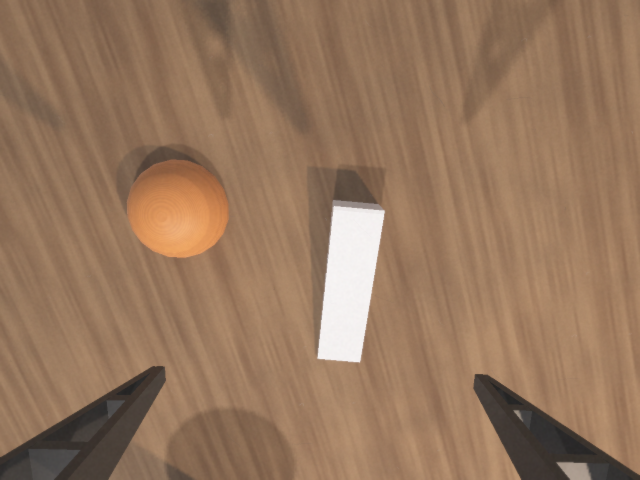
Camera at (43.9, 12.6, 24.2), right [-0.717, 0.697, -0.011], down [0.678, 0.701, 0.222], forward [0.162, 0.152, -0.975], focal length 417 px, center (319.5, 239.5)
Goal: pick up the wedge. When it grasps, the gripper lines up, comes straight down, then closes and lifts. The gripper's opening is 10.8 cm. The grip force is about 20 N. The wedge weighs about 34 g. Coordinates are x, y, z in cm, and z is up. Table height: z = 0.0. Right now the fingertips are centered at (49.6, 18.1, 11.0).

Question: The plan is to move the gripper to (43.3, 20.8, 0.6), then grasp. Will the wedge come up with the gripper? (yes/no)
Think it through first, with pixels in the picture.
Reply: Open fingertips: (337, 240) and (524, 244)
Their height above the table: 0.6 cm
Way in: a finger hits the wedge at (338, 241).
Answer: no

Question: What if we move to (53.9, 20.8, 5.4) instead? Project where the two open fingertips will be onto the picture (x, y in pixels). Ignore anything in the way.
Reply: (190, 404) and (403, 409)

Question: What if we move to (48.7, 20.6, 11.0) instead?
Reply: (232, 404) and (535, 411)

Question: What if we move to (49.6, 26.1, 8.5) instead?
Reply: (323, 461) and (570, 468)

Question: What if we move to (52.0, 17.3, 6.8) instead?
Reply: (150, 345) and (388, 351)
